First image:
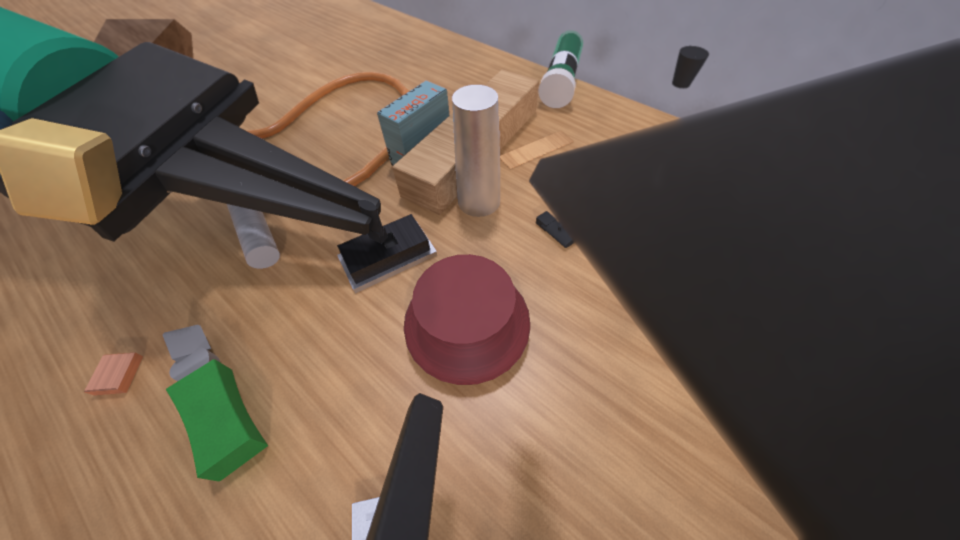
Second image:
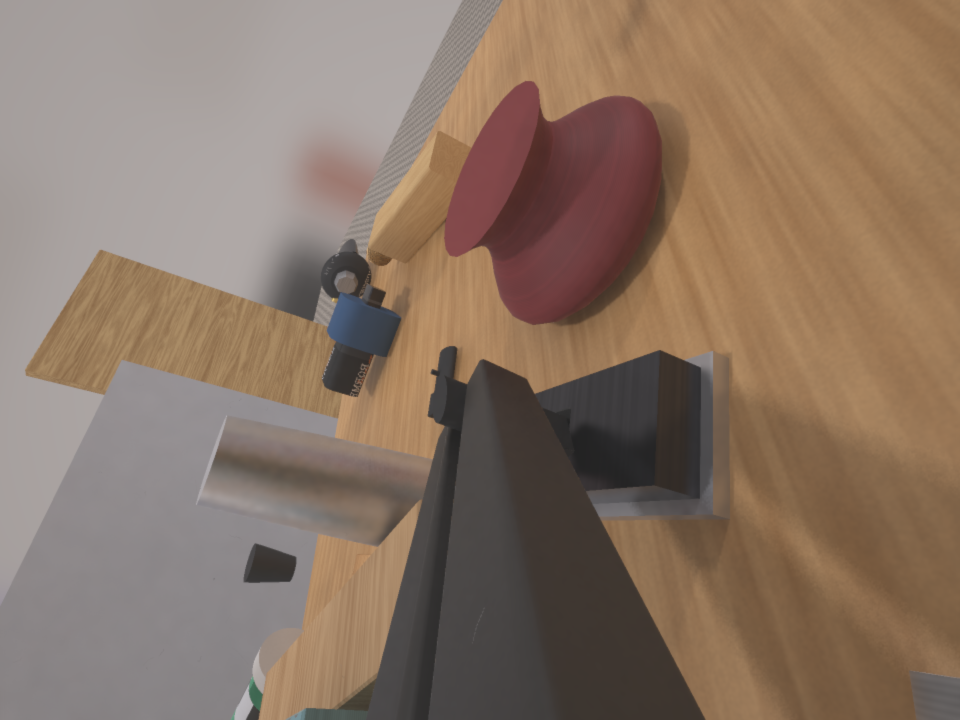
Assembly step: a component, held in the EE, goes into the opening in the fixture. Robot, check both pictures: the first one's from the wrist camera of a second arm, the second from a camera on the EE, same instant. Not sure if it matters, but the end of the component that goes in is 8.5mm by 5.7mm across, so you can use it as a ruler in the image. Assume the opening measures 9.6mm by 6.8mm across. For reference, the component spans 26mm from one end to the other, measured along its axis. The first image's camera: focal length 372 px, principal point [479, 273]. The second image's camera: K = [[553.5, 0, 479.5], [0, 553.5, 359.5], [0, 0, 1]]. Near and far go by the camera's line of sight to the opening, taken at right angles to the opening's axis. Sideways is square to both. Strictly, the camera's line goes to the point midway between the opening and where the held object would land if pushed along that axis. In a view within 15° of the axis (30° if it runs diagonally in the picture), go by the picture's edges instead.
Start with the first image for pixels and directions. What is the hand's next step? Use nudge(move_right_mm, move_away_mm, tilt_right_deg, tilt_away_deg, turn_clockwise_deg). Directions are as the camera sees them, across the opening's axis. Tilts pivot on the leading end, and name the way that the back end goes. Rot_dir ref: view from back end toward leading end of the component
nudge(4.8, -2.3, -1, 3, 29)
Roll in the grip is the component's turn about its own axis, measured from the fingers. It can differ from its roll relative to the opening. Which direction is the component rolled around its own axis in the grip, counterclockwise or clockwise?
Clockwise
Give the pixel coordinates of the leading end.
[378, 237]
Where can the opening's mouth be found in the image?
[389, 240]
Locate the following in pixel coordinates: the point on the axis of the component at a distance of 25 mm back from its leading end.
[367, 206]
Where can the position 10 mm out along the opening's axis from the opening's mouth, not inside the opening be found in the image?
[384, 228]
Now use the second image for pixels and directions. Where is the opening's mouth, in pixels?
[557, 433]
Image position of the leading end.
[561, 442]
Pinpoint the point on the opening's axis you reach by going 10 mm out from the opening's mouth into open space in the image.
[515, 420]
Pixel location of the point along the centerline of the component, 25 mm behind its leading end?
[443, 399]
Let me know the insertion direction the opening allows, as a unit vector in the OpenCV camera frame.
[0.86, 0.31, 0.41]
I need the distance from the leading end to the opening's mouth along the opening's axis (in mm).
2.0 mm
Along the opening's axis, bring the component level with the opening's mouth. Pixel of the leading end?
[570, 445]
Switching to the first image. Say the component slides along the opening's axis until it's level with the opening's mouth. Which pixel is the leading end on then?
[379, 240]
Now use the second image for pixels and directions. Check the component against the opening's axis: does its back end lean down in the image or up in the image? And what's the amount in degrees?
Up, 2°
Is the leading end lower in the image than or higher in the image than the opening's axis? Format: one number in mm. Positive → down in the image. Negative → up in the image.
1.3
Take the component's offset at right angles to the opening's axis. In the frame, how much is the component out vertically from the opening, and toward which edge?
1.3 mm, toward the bottom edge
